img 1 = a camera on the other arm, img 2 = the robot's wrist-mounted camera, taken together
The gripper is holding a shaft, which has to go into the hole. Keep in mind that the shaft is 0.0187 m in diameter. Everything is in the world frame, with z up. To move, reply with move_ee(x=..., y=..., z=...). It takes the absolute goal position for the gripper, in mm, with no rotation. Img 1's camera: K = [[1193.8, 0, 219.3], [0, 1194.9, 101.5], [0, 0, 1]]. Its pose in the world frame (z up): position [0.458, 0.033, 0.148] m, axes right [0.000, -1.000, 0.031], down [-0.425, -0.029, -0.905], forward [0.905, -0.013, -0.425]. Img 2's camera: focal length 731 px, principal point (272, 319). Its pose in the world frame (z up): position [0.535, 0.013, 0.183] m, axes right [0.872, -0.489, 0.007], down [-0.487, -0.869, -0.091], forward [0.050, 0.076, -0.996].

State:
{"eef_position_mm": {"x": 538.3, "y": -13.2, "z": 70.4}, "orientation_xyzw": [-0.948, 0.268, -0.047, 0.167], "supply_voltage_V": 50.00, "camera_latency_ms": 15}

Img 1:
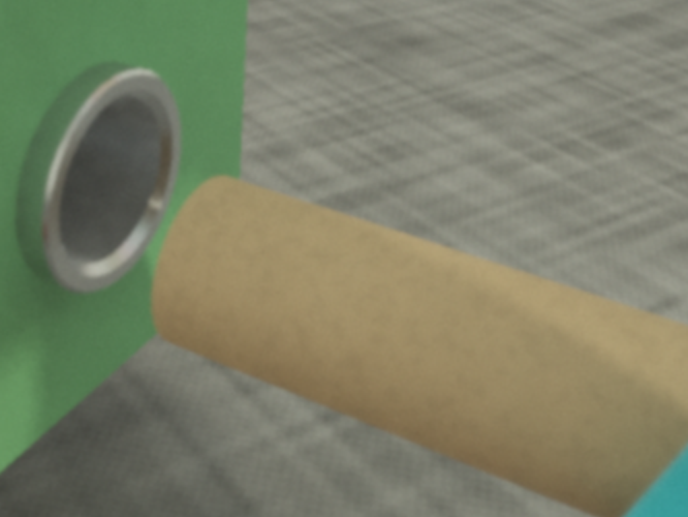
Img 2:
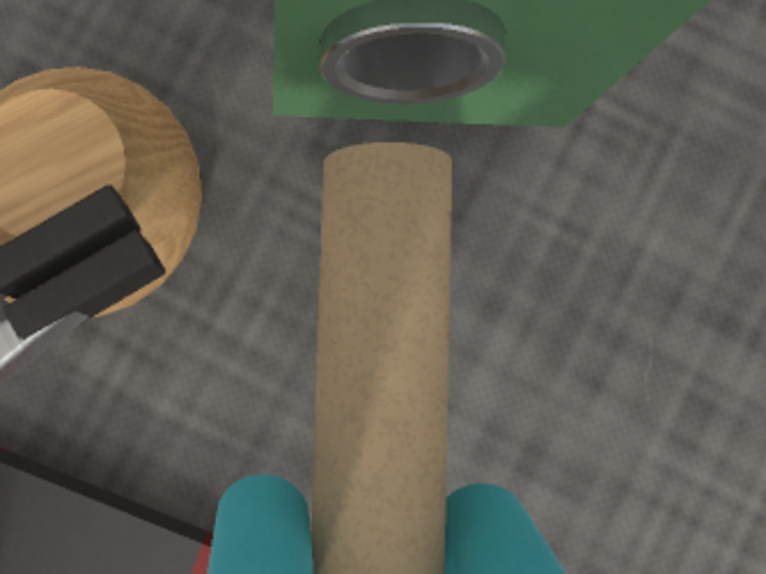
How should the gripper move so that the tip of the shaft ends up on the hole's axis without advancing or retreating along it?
move_ee(x=540.3, y=-14.4, z=74.7)
